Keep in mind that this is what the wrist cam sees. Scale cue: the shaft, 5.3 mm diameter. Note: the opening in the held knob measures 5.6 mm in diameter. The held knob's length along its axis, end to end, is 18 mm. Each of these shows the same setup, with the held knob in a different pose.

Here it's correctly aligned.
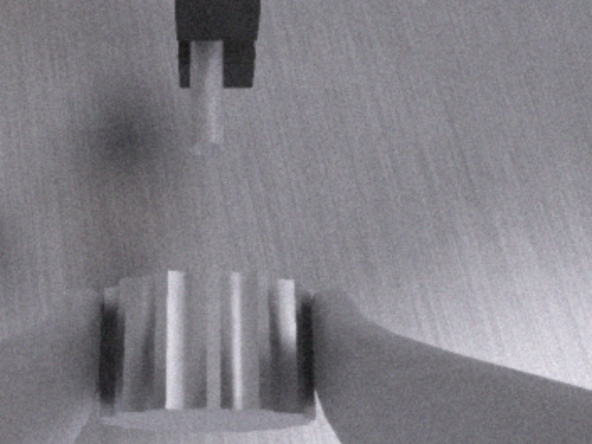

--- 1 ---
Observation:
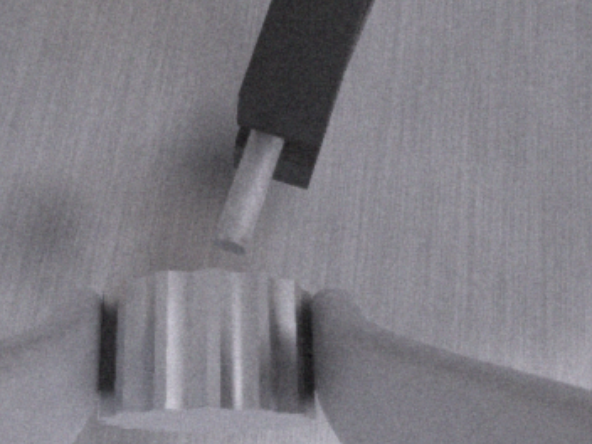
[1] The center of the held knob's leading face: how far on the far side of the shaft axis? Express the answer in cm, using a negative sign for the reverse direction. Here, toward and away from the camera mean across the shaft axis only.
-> 0.43
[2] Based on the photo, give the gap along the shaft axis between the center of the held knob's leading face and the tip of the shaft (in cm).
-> 0.73 cm

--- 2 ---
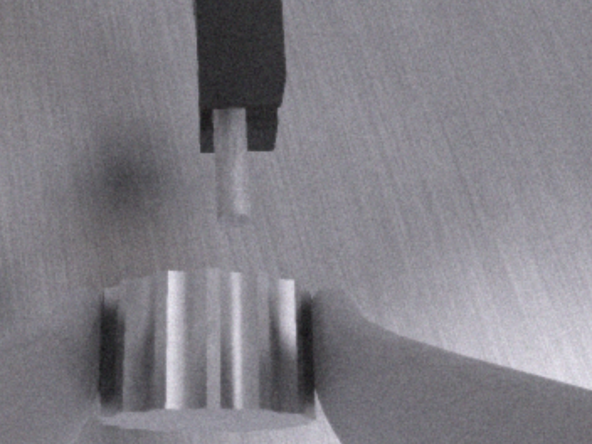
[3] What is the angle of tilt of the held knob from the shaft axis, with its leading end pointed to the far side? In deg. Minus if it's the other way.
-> -1.9
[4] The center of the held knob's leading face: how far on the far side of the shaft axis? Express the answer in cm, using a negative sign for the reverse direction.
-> -0.05
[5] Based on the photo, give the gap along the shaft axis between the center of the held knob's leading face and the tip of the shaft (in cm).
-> 1.24 cm

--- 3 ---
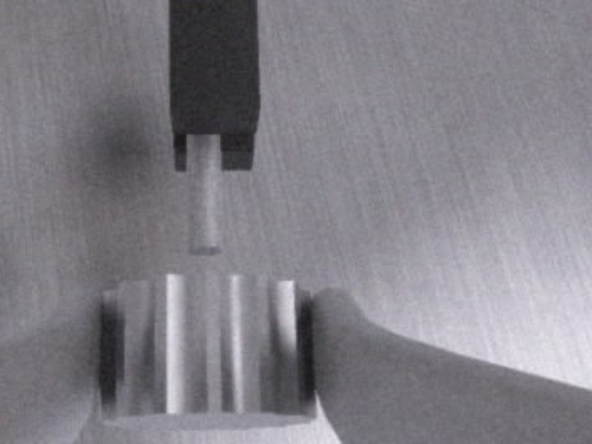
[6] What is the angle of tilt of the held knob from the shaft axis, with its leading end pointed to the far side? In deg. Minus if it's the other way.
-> 0.0
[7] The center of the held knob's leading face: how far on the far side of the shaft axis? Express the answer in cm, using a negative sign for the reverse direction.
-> 0.01
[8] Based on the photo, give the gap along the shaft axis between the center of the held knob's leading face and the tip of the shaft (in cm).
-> 0.72 cm

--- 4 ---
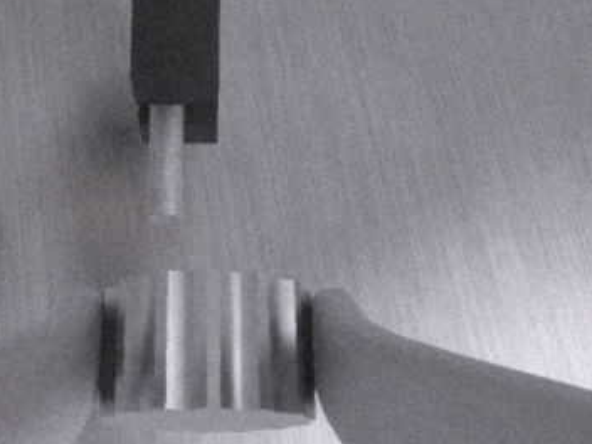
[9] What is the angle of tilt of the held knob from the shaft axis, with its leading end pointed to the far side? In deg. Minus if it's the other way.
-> 2.0
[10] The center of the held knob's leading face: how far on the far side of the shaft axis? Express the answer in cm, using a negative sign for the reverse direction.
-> -0.06
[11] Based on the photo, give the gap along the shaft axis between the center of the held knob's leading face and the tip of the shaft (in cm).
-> 1.23 cm

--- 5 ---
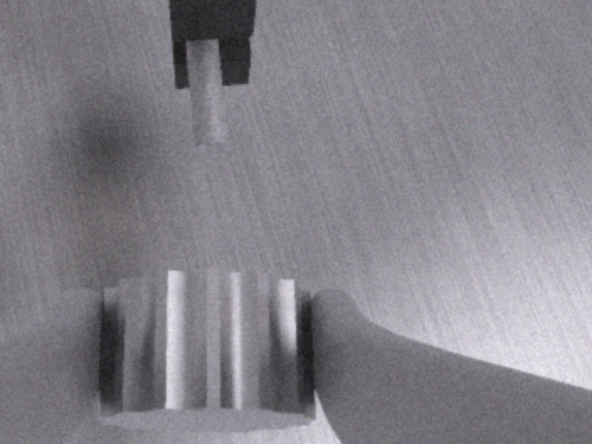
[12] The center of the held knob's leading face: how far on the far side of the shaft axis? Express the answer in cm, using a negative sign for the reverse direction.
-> 0.10
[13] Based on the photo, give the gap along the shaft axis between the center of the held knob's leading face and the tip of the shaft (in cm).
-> 2.36 cm

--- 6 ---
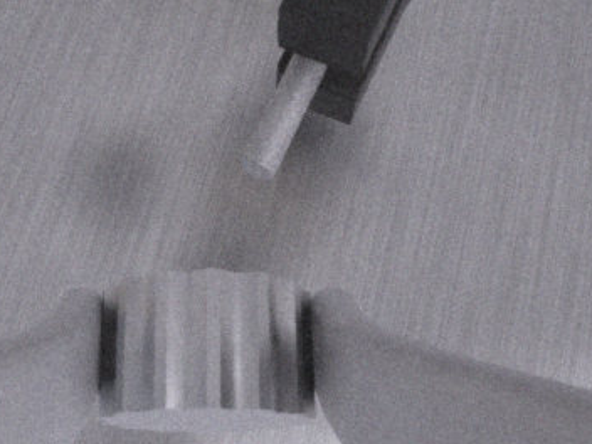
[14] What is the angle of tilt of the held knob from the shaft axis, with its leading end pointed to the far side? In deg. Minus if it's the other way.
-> 5.2
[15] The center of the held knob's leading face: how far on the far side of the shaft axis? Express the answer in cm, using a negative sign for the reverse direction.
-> 1.07
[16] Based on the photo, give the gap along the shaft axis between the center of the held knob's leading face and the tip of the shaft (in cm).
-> 1.78 cm

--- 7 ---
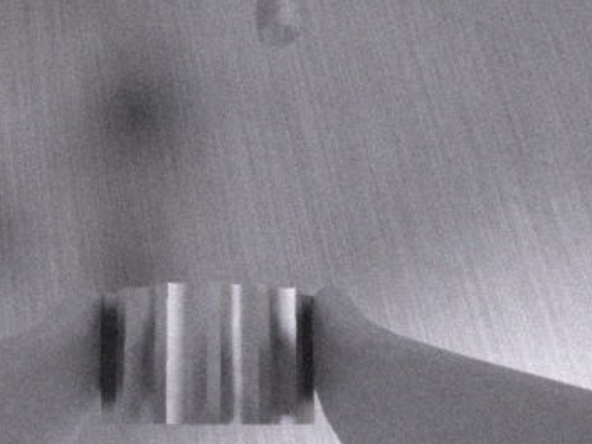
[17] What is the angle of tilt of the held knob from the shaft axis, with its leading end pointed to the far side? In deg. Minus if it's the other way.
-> -6.2
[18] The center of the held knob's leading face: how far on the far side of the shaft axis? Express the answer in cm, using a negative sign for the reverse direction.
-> 3.11
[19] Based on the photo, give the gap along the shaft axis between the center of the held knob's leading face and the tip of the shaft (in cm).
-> 2.57 cm
